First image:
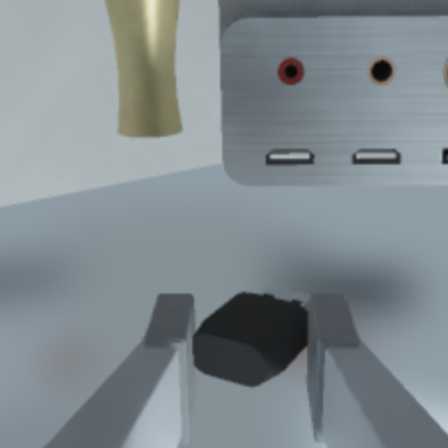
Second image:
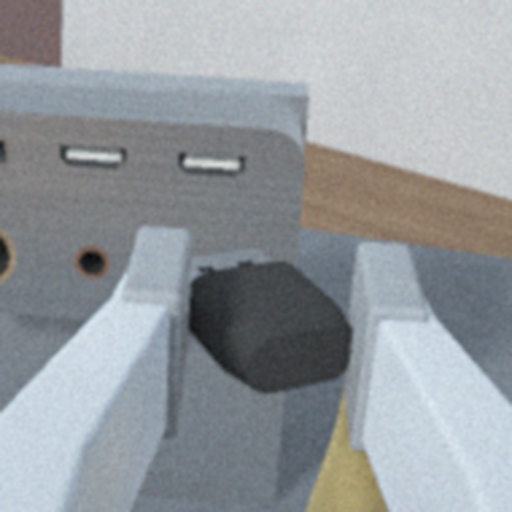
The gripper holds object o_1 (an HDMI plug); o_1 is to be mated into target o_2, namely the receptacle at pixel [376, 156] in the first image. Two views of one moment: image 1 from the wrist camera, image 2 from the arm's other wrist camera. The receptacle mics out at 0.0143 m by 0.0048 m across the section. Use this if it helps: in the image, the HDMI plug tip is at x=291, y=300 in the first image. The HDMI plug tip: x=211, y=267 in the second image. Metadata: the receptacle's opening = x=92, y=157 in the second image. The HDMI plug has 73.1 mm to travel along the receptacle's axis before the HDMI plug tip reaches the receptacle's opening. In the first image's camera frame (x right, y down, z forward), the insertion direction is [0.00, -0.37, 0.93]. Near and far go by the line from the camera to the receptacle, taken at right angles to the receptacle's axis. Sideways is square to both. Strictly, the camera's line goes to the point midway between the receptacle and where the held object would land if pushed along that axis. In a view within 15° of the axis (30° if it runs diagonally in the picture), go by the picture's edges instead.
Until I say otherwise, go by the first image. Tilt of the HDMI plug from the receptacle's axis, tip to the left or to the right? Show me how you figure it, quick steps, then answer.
Tip at x=291, y=300
20 mm back along its center line: x=245, y=343
If it were straight, that would be at x=297, y=350
The difference has a component of 47.4 px to the left
At about 5.56 px/mm, that's 47.4 / 5.56 = 8.5 mm
Its back end leans asin(8.5 / 20) = 25° that way, so its tip points to the right
=> Right
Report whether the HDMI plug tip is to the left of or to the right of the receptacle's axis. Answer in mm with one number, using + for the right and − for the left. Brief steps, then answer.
Tip at x=291, y=300, receptacle at x=376, y=156
Gap along the axis ≈ 73.1 mm
Pushed straight in, it lands at x=278, y=191
Its miss has a component of 104.1 px to the left
Scale that way ≈ 3.43 px/mm
Offset = 104.1 / 3.43 = 30.3 mm
=> -30.3
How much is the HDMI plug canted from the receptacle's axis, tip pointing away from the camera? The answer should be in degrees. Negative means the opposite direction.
+11
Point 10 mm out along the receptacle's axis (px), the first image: x=382, y=165
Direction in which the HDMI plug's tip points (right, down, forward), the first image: [0.46, -0.31, 0.83]
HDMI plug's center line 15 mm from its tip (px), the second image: x=259, y=315
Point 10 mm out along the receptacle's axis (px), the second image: x=85, y=173
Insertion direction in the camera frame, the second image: [0.00, -0.33, 0.95]
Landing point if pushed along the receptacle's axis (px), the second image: x=229, y=119
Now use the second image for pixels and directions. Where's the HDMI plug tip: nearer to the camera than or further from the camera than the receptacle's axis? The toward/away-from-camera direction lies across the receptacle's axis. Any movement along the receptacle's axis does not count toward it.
Nearer
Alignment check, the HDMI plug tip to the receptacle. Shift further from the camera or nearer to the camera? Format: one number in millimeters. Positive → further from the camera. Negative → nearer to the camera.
+17.3
